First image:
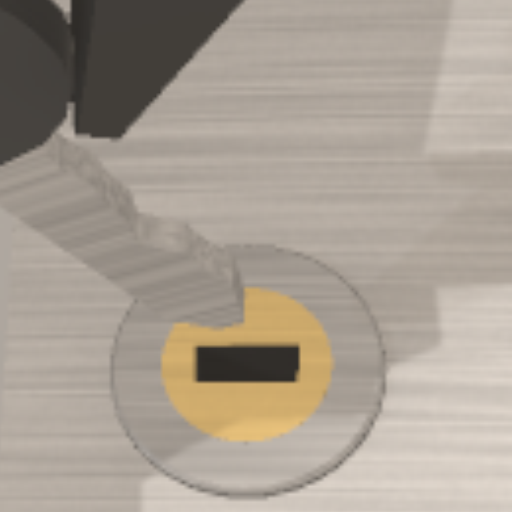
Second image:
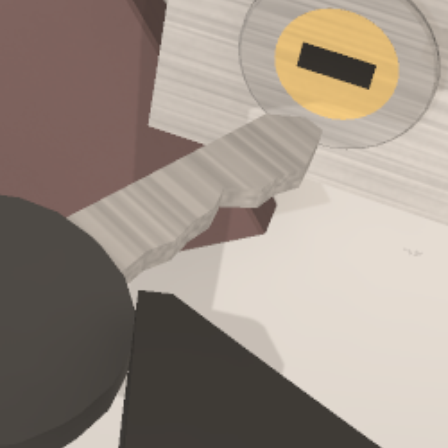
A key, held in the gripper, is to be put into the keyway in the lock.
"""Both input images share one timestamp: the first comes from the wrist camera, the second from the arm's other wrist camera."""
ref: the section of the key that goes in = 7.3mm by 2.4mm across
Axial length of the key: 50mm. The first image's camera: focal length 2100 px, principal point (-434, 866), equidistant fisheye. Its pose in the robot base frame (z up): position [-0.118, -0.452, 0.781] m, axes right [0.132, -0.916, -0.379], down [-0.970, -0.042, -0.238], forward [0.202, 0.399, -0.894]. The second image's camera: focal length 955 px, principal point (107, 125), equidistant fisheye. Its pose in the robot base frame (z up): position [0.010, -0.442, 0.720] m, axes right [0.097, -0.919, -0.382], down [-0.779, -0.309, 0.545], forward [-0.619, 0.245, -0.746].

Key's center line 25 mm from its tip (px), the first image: (16, 157)
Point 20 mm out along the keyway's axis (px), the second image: (292, 178)
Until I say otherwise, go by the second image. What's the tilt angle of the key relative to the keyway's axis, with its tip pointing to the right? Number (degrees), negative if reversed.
27
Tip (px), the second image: (311, 133)
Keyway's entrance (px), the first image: (246, 363)
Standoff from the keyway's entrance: 11 mm
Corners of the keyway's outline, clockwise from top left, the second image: (302, 41), (376, 65), (369, 89), (296, 66)
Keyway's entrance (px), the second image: (336, 65)
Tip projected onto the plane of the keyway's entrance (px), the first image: (246, 378)
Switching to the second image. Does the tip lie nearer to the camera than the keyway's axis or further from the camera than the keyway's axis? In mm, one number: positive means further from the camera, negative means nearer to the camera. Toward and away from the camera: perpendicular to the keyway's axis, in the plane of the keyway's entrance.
1
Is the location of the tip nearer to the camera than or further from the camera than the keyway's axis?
Further
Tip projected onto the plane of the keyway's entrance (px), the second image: (333, 75)
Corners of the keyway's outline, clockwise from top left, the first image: (195, 345), (298, 345), (298, 382), (194, 382)
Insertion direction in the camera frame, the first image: [0.38, 0.24, 0.89]
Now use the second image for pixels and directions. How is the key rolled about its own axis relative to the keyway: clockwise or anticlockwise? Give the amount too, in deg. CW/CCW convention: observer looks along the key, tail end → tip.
Clockwise, 1°
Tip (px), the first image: (232, 311)
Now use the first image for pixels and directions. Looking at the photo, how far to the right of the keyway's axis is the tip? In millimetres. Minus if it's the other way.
0
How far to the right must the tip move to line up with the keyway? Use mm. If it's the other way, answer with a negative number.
0
